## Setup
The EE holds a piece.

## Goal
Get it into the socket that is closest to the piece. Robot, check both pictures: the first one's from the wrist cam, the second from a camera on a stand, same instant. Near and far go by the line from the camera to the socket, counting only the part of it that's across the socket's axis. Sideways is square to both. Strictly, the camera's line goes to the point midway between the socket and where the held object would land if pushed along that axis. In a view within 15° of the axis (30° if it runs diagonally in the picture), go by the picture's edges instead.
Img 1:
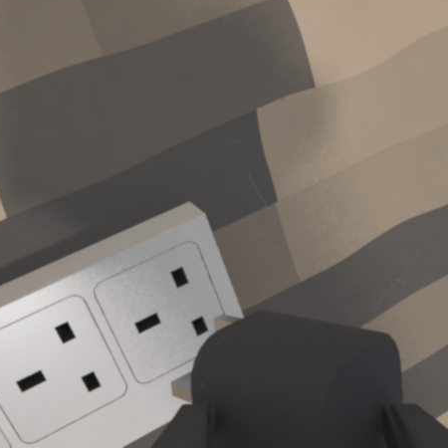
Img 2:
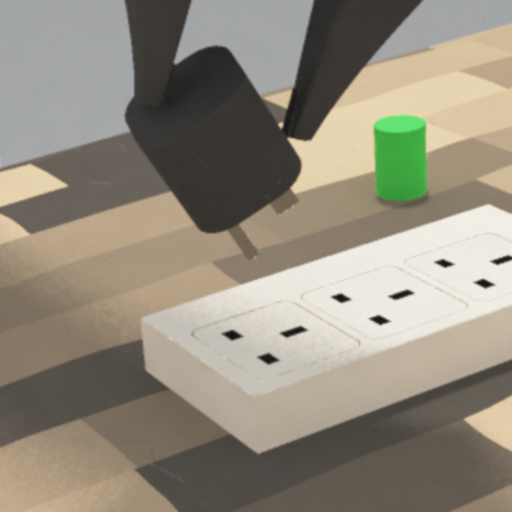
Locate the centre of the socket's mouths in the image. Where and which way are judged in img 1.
(166, 313)
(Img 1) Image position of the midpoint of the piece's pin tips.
(199, 372)
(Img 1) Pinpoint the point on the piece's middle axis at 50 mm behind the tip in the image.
(351, 421)
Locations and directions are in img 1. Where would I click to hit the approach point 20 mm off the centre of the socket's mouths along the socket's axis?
(181, 338)
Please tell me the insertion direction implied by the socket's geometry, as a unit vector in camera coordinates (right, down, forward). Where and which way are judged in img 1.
[-0.35, -0.23, 0.91]
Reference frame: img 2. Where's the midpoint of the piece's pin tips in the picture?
(267, 219)
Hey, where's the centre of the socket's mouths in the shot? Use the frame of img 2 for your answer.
(274, 338)
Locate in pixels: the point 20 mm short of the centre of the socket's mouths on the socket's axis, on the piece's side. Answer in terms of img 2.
(270, 282)
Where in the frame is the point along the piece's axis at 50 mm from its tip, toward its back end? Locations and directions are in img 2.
(189, 105)
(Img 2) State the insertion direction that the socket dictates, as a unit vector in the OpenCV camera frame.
[0.10, 0.88, 0.46]
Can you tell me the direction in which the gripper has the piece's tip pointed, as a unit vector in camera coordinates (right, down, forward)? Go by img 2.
[0.51, 0.63, 0.58]
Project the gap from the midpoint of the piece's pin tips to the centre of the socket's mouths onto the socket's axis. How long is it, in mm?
42 mm
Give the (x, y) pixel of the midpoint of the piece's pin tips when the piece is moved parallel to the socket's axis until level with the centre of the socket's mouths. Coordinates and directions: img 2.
(275, 338)
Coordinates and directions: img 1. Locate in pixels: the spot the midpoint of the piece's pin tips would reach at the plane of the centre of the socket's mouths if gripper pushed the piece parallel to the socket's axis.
(165, 313)
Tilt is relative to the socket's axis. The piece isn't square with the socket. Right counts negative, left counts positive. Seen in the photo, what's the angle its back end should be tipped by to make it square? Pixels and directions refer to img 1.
29°
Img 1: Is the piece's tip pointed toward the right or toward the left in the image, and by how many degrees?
Toward the left, 29°
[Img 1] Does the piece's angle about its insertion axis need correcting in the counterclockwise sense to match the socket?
Yes.
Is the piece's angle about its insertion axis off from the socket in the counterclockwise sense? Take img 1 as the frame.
No.
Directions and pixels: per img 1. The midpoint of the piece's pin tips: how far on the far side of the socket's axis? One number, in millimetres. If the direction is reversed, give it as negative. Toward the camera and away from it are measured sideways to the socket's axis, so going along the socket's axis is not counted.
0
